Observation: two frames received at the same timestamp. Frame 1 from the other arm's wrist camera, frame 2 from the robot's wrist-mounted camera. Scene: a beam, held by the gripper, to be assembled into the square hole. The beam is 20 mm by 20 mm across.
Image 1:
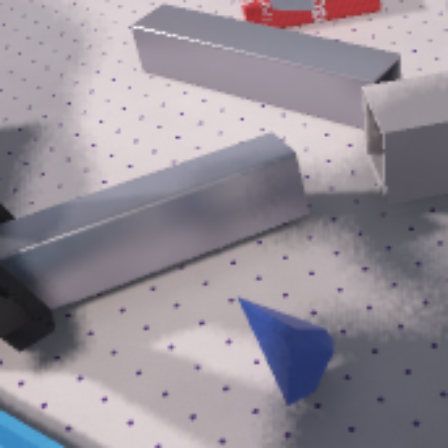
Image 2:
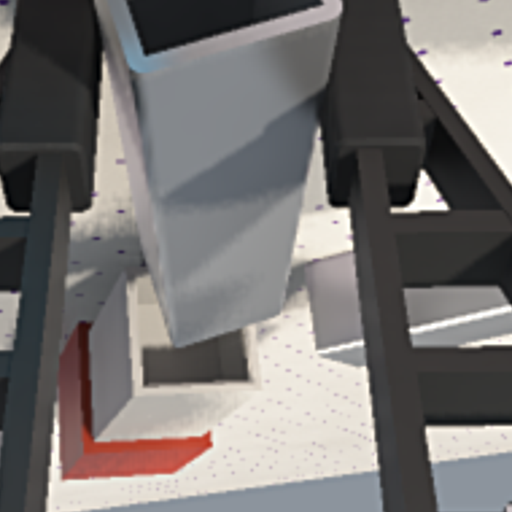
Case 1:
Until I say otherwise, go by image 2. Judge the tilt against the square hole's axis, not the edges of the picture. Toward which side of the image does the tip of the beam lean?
Right

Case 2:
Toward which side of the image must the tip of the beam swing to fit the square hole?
Left

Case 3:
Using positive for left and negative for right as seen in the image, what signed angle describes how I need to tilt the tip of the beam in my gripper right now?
14°

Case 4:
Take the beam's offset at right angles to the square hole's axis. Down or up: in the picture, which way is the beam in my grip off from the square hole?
up

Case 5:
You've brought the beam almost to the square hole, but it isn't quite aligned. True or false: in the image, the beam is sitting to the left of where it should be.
True

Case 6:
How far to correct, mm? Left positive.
-2.7 mm

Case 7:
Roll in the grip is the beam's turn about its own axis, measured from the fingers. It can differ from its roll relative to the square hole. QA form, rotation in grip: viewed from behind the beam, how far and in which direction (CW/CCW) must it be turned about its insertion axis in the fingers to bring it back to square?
17° CW

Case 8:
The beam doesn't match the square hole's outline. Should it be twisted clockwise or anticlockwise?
clockwise

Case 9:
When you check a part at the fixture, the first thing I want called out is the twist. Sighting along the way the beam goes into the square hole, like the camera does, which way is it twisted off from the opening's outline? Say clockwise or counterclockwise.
counterclockwise
